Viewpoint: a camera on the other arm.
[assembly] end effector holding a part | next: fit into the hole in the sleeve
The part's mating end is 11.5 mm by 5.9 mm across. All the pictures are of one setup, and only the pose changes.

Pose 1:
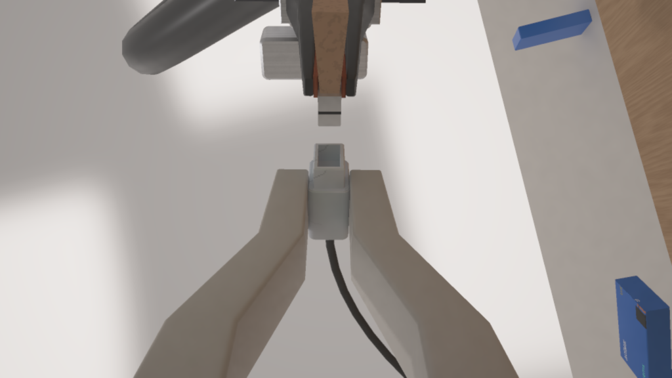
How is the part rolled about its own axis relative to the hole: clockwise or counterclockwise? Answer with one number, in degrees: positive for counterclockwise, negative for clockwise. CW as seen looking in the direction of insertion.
0
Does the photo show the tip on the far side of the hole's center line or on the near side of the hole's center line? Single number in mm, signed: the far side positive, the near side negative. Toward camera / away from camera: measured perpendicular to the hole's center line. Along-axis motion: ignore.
0.0
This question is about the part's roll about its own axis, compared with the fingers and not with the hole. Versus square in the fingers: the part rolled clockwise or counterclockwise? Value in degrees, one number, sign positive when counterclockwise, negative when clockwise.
0
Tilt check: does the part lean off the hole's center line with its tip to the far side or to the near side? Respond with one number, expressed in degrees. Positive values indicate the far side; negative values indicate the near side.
0
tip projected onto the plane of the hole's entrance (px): (329, 155)

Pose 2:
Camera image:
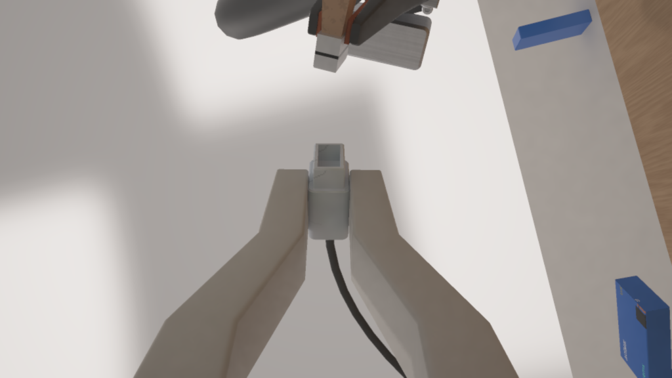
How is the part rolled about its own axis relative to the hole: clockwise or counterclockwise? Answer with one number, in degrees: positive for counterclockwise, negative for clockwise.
-15
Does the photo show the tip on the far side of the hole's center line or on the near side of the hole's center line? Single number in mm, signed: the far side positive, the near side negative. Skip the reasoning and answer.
1.5
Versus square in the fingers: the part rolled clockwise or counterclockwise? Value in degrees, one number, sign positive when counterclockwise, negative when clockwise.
0
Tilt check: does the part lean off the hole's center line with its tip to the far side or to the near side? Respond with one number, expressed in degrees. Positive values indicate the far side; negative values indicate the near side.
0
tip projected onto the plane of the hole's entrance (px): (329, 152)

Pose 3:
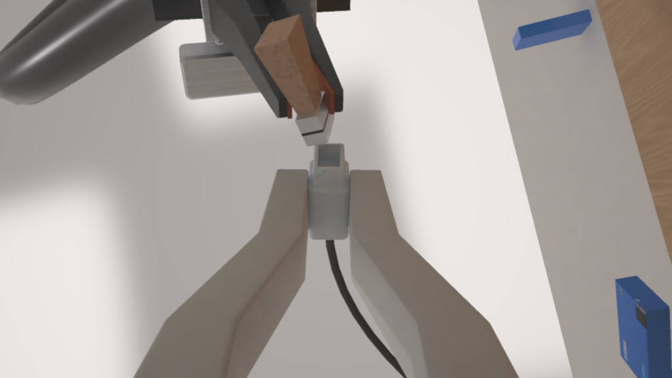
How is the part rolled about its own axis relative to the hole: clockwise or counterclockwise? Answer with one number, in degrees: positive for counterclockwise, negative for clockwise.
-10
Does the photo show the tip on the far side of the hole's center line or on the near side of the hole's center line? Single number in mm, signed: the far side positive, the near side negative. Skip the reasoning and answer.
-3.5
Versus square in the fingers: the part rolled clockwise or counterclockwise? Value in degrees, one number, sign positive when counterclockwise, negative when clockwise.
-25
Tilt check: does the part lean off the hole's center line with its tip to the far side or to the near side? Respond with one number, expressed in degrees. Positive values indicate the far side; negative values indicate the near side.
5
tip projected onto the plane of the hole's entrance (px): (321, 161)

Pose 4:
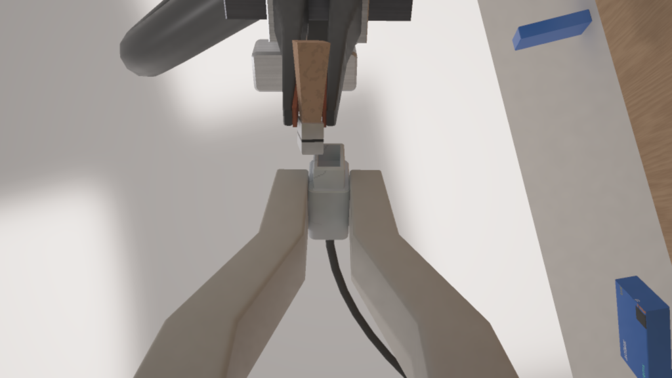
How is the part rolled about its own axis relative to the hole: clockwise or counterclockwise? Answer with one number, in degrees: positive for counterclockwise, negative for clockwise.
9
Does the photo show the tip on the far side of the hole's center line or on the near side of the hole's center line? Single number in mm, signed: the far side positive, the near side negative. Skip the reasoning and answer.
0.2
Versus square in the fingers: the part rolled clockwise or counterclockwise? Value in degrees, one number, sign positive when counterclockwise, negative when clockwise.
9
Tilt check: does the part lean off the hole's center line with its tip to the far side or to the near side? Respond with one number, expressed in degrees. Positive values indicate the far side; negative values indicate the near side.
-15
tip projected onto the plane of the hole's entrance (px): (310, 154)
